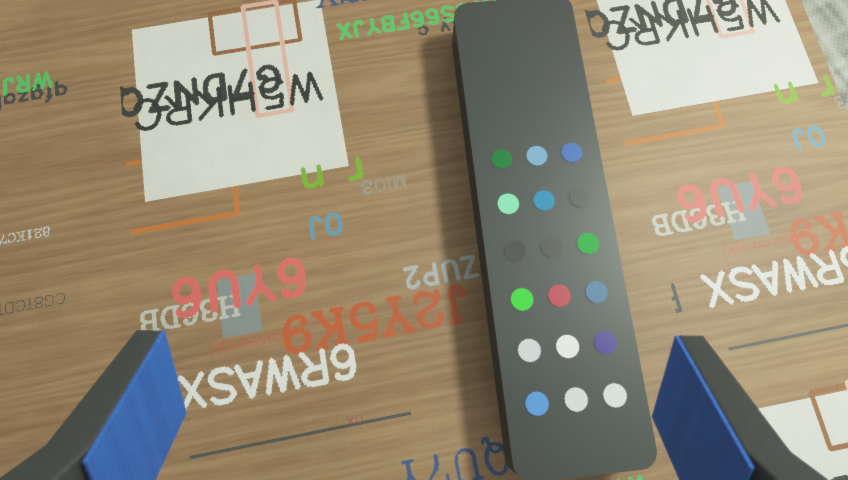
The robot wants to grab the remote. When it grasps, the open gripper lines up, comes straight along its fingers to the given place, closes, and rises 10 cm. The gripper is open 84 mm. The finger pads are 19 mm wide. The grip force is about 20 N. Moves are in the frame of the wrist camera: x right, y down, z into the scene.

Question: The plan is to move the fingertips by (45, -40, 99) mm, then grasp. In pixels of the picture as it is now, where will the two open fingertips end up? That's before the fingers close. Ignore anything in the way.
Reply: (430, 190) and (676, 193)

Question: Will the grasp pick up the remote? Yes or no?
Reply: Yes
